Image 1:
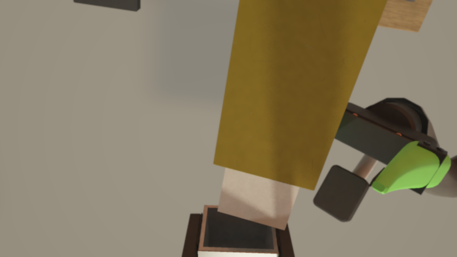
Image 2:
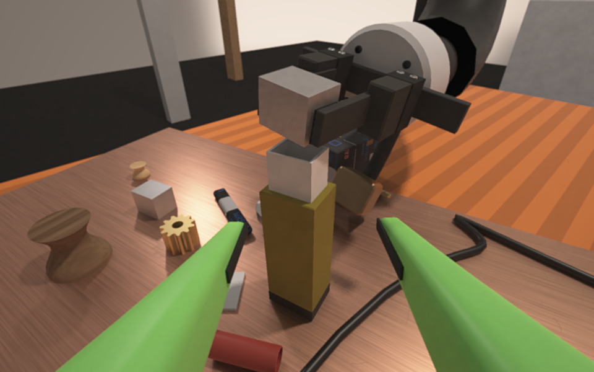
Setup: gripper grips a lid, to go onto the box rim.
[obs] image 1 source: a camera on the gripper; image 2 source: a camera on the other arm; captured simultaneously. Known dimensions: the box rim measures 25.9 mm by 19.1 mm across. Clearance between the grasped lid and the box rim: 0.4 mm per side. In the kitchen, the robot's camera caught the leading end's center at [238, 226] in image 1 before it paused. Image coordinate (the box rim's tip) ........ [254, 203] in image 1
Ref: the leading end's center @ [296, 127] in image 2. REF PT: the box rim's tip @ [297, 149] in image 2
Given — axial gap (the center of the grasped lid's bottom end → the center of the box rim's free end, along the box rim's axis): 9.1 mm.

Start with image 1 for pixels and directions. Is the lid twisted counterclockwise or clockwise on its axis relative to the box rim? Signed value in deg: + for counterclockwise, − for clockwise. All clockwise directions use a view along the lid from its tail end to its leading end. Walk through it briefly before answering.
Across its leading end, its midline runs from [201, 225] to [275, 228]
Matched to the box rim, that would run from [202, 220] to [275, 234]
So it's rolled about 11° clockwise
=> -11
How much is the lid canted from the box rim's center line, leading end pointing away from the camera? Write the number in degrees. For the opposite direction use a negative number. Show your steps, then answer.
Leading end at [238, 226]
10 mm back along its center line: [237, 243]
If it were straight, that would be at [234, 243]
The difference has a component of 1.2 px away from the camera
At about 1.92 px/mm, that's 1.2 / 1.92 = 0.6 mm
Its tail end leans asin(0.6 / 10) = 3° that way, so its leading end points towards the camera
=> -3
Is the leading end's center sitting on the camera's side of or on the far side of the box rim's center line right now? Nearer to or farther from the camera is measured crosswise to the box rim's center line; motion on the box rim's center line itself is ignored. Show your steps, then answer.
Image 1: leading end at [238, 226], box rim at [254, 203]
Image 2: leading end at [296, 127], box rim at [297, 149]
Let g be the gap along the axis, d the offset away from image 1's camera, and s the offset to the right in image 1
s ≈ -3.8 mm
In image 1 it looks 10.5 mm out along the axis: 0.75 g - 0.66 d - 0.01 s = 10.5
In image 2 it looks -0.6 mm across the axis (right is positive): -0.49 d + 0.87 s = -0.6
Solving: g = 9.1 mm, d = -5.5 mm
=> camera's side
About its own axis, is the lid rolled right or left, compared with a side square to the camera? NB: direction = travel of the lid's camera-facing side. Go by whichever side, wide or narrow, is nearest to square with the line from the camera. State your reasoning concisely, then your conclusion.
Across its leading end, its midline runs from [201, 225] to [275, 228]
Square to the camera, that would run from [201, 224] to [275, 229]
So it's rolled about 2° right
=> right
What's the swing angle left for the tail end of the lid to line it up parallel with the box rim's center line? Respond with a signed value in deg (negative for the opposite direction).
7
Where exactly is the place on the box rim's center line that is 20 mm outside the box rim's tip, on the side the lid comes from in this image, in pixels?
[245, 237]
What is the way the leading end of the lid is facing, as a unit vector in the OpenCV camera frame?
[0.01, -0.86, -0.51]
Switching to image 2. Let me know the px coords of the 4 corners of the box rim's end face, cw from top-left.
[265, 151], [285, 137], [328, 147], [311, 163]
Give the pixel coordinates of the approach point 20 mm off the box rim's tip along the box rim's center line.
[297, 111]
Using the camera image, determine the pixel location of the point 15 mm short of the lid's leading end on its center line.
[298, 99]
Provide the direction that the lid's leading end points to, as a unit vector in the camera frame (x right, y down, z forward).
[-0.06, 0.77, 0.63]
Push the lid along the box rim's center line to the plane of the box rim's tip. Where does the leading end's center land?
[296, 143]
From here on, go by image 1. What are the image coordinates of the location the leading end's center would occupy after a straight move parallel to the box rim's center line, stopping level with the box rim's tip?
[242, 210]
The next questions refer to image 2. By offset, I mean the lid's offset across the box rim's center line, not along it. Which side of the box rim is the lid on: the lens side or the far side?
the far side
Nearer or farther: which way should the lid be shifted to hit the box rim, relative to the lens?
Nearer
